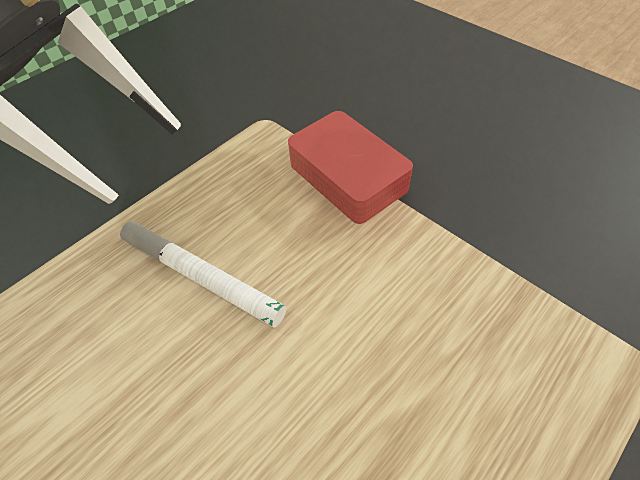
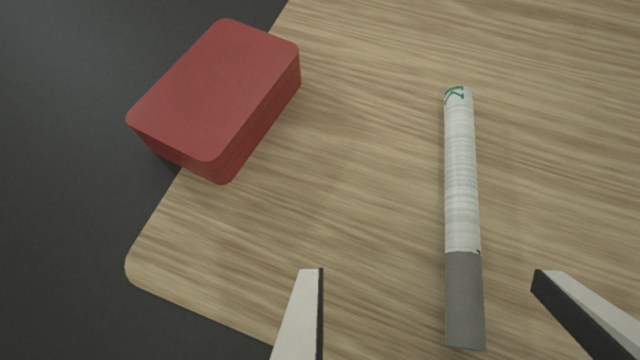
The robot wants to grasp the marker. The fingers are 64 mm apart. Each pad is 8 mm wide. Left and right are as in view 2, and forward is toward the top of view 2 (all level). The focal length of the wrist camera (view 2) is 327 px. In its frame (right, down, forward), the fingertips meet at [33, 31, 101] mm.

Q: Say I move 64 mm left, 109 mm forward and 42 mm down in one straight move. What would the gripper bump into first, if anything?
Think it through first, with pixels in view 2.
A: Path of the gripper's tip: [427, 278] to [266, 95]
Height above the table: 61 mm to 19 mm
After 101 mm, a finger hits the bar of soap at [226, 129].
Answer: The bar of soap
